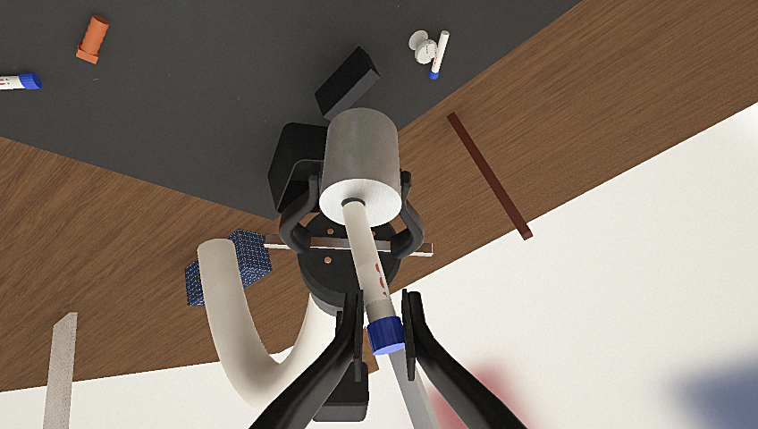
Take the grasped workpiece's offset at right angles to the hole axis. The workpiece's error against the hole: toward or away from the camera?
Toward
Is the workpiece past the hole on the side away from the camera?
No
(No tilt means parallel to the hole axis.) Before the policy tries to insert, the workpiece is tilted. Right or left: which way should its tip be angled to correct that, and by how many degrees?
Right, 14 degrees
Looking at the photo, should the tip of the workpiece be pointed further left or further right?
It should be pointed further right.
